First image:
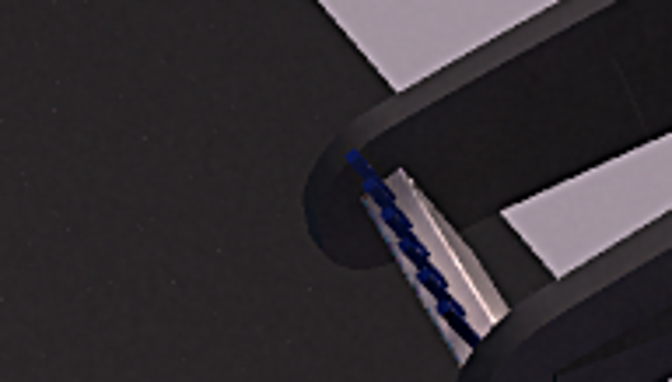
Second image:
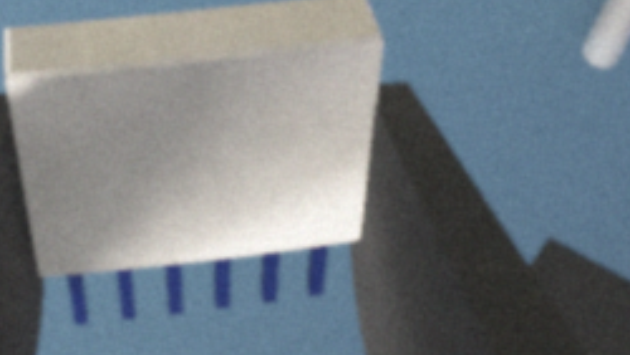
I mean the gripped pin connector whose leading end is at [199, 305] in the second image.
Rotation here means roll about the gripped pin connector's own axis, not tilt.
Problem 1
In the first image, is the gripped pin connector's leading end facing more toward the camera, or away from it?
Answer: toward
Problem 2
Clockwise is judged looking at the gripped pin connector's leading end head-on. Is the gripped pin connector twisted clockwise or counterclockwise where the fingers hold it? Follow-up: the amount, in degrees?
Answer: 7° clockwise
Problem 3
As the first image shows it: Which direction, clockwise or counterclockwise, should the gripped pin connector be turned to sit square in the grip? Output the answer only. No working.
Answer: counterclockwise
